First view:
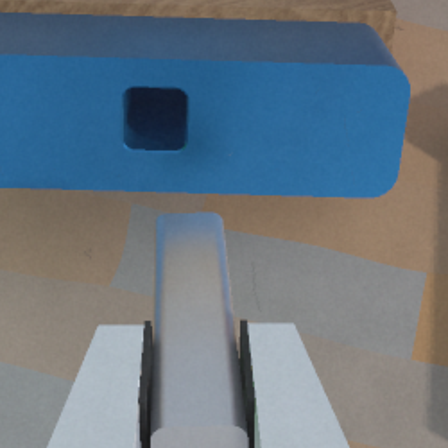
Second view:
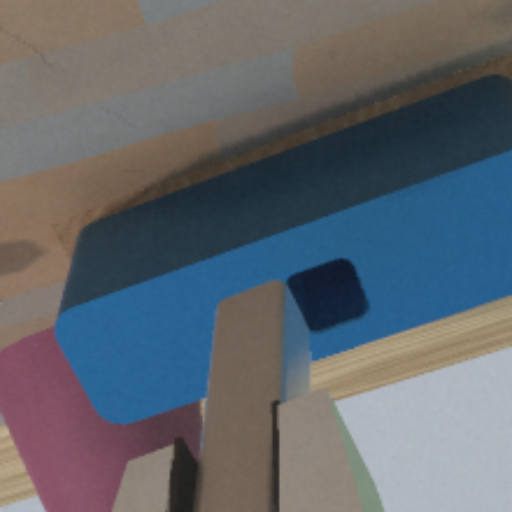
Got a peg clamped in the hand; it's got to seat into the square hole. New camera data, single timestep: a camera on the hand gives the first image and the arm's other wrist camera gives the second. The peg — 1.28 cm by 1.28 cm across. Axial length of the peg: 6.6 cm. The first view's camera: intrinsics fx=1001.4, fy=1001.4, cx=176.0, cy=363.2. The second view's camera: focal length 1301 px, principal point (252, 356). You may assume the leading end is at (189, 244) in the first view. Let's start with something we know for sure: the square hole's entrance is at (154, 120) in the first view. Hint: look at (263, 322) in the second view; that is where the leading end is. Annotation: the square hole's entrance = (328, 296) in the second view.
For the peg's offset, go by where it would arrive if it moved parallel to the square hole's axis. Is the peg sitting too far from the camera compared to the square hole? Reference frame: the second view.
No
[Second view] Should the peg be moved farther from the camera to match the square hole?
Yes
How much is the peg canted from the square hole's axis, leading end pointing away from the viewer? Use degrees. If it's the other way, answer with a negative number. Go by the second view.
1
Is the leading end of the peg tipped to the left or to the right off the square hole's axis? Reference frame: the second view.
right
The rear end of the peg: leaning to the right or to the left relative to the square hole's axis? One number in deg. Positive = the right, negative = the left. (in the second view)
-2
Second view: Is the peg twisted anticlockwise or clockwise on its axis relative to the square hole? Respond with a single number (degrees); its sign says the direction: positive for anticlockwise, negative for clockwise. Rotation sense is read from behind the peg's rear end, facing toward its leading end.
3
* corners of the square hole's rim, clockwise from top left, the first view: (123, 87), (187, 89), (185, 151), (123, 150)
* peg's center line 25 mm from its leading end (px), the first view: (192, 310)
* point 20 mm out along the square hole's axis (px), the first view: (151, 153)
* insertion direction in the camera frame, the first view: [0.01, -0.52, 0.85]
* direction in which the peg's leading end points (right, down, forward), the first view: [-0.01, -0.55, 0.84]
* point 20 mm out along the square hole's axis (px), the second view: (333, 351)
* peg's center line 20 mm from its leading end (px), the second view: (259, 385)
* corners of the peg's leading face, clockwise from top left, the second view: (211, 304), (283, 276), (314, 339), (243, 366)
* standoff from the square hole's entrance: 28.3 mm
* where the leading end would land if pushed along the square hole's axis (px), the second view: (262, 245)
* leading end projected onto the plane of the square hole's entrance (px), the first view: (189, 188)
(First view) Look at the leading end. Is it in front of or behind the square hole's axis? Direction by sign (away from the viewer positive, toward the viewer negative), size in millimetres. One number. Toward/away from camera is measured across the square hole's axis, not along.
14.5
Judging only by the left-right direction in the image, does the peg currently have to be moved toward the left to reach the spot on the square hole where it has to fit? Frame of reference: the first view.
Yes
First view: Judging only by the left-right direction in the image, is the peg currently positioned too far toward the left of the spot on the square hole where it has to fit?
No
